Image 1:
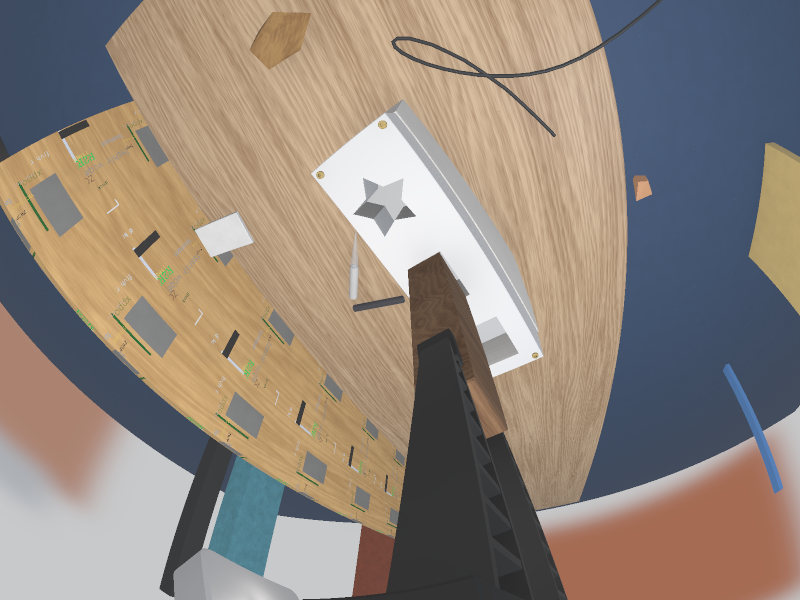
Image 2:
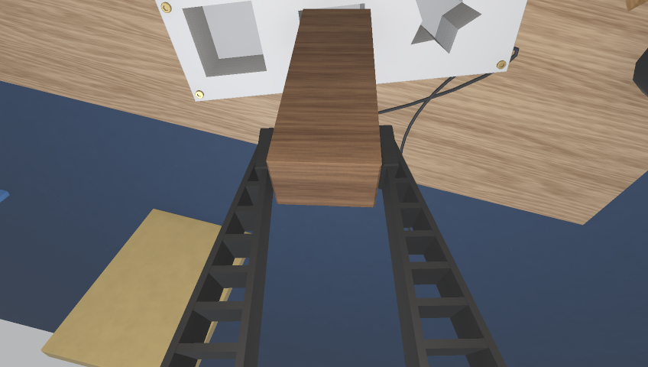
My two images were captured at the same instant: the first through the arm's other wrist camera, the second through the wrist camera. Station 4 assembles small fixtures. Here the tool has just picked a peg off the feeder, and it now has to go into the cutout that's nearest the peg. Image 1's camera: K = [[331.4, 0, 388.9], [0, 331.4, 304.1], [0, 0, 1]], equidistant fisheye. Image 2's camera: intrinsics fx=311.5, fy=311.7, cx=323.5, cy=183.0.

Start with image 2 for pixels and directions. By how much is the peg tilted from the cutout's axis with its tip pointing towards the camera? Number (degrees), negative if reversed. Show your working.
Tip at [336, 30]
50 mm back along its center line: [332, 76]
If it were straight, that would be at [340, 60]
The difference has a component of 16.2 px further from the camera
At about 2.01 px/mm, that's 16.2 / 2.01 = 8.1 mm
Its tail end leans asin(8.1 / 50) = 9° that way, so its tip points nearer to the camera
Answer: 9
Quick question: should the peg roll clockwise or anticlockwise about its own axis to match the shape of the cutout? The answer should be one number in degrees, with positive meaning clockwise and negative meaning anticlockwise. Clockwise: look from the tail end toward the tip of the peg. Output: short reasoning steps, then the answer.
Across its tip, its midline runs from [305, 30] to [367, 30]
Matched to the cutout, that would run from [306, 32] to [367, 27]
So it's rolled about 4° clockwise
Answer: -4
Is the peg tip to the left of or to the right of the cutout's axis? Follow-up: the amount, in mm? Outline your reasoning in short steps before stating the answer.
Tip at [336, 30], cutout at [333, 30]
Gap along the axis ≈ 3.5 mm
Pushed straight in, it lands at [336, 28]
Its miss has a component of 3.5 px to the right
Scale that way ≈ 1.64 px/mm
Offset = 3.5 / 1.64 = 2.1 mm
Answer: 2.1 mm right
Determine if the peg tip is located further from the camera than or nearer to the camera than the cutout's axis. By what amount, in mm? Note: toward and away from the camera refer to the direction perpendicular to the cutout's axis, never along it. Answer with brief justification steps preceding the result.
Image 2: tip at [336, 30], cutout at [333, 30]
Image 1: tip at [437, 282], cutout at [440, 281]
Let g be the gap along the axis, d the offset away from image 2's camera, and s the offset to the right in image 2
s ≈ 2.1 mm
In image 2 it looks 0.1 mm out along the axis: 0.26 g + 0.96 d - 0.02 s = 0.1
In image 1 it looks 0.8 mm out along the axis: 0.47 g - 0.61 d - 0.64 s = 0.8
Solving: g = 3.5 mm, d = -0.8 mm
Answer: 0.8 mm nearer
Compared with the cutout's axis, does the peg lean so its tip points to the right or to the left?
right
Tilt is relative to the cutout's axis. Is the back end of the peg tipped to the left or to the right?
left
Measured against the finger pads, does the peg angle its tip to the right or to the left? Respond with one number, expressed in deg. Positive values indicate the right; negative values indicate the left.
4
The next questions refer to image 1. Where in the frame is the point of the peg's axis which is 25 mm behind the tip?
[441, 300]
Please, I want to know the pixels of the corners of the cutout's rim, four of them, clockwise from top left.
[409, 268], [440, 250], [469, 294], [440, 309]
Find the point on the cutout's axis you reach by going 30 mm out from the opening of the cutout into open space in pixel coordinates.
[436, 303]
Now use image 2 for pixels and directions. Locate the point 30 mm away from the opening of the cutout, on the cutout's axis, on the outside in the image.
[334, 46]
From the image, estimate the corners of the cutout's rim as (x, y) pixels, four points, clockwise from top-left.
[298, 10], [364, 3], [365, 48], [304, 54]
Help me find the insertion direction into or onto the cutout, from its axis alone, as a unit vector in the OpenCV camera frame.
[-0.01, -0.66, 0.75]
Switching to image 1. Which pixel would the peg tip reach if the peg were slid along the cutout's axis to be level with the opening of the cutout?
[437, 279]
